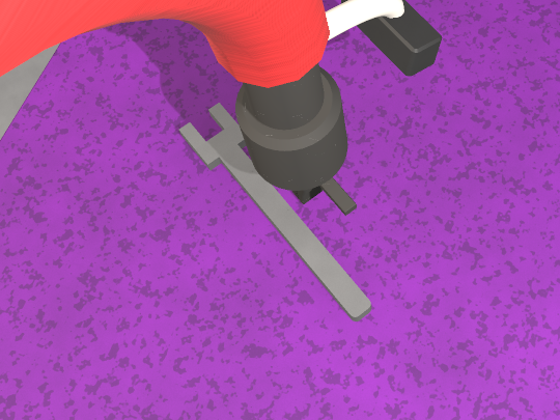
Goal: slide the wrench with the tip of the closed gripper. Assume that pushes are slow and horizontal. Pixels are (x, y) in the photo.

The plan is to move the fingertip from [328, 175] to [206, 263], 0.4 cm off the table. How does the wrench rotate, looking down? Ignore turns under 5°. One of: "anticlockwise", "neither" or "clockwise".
clockwise
